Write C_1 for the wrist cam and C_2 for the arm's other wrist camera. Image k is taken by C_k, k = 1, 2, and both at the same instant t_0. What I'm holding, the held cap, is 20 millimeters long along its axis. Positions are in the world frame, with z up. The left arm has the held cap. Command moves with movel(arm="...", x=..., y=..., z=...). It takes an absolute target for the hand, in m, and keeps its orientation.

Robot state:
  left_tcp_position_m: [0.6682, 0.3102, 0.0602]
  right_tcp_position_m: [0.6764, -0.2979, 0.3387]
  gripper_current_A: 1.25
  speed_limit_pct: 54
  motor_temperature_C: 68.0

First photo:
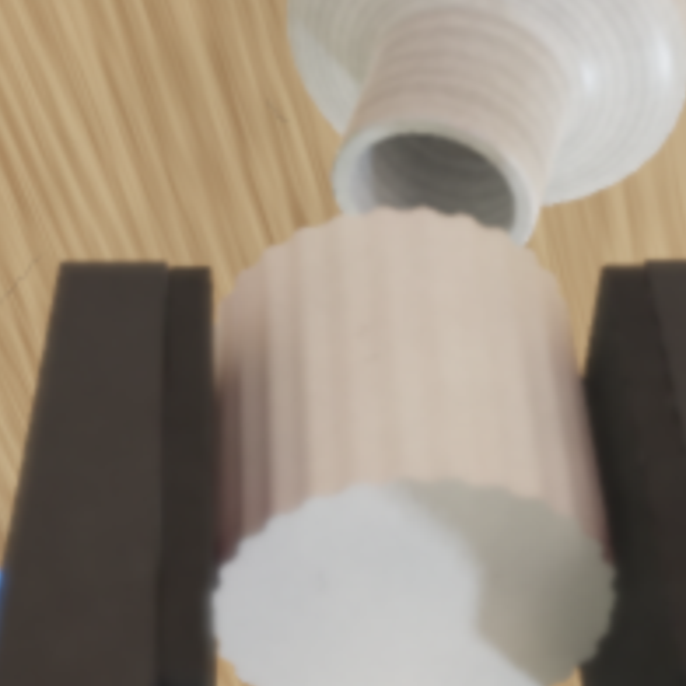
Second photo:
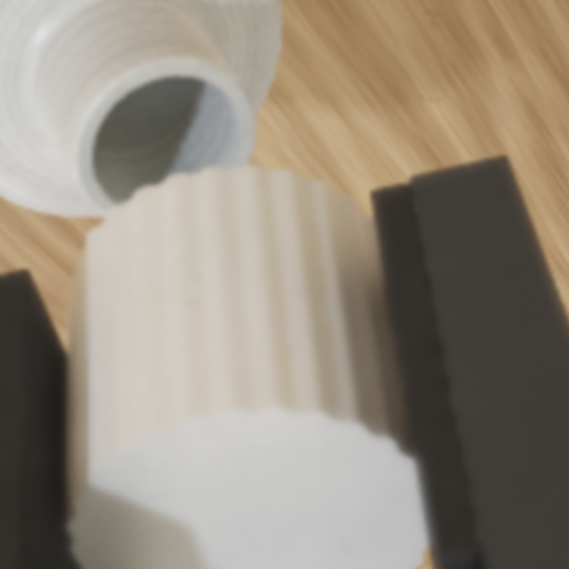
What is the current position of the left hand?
[0.6682, 0.3102, 0.0602]

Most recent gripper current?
1.25 A
